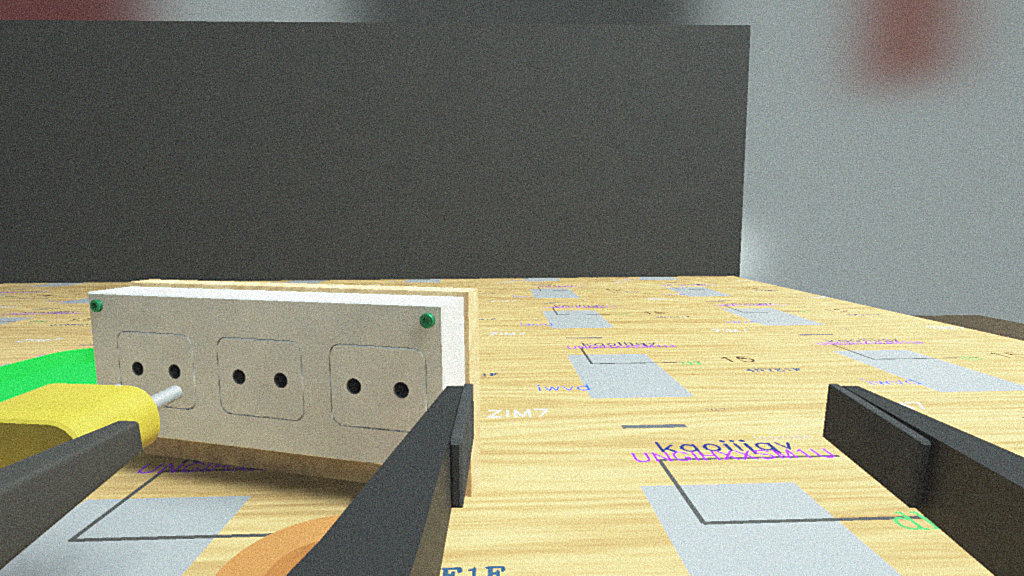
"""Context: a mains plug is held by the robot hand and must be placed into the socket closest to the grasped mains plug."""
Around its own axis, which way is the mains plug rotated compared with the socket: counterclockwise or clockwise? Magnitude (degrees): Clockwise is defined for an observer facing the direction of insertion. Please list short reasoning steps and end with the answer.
Across its leading end, its midline runs from (147, 384) to (149, 397)
Matched to the socket, that would run from (147, 384) to (149, 397)
So it's rolled about 0°
Final answer: 0°
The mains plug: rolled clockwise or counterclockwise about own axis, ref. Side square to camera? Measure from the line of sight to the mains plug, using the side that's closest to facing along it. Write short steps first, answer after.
Across its leading end, its midline runs from (147, 384) to (149, 397)
Square to the camera, that would run from (144, 384) to (151, 396)
So it's rolled about 24° clockwise
Final answer: clockwise
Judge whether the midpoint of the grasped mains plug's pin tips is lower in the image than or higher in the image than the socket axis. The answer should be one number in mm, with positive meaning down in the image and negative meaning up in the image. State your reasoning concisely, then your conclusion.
Leading end at (148, 390), socket at (259, 378)
Gap along the axis ≈ 46.0 mm
Pushed straight in, it lands at (257, 354)
Its miss has a component of 23.1 px up in the image
Scale that way ≈ 2.6 px/mm
Offset = 23.1 / 2.6 = 8.9 mm
Final answer: -8.9
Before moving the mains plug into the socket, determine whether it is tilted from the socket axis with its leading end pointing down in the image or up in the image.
up
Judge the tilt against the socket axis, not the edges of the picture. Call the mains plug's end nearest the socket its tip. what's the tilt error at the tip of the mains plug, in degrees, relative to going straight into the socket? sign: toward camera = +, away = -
-6°
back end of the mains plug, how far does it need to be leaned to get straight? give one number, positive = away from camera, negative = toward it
+6°
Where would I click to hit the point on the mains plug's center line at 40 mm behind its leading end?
(12, 455)
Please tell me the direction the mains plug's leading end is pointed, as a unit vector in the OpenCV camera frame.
[0.13, -0.19, 0.97]
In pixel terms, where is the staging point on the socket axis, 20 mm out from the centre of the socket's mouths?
(218, 394)
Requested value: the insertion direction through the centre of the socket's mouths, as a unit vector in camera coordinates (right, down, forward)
[0.26, -0.12, 0.96]
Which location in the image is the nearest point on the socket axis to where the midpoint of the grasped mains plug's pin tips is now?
(151, 420)
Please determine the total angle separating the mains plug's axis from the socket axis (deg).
9°
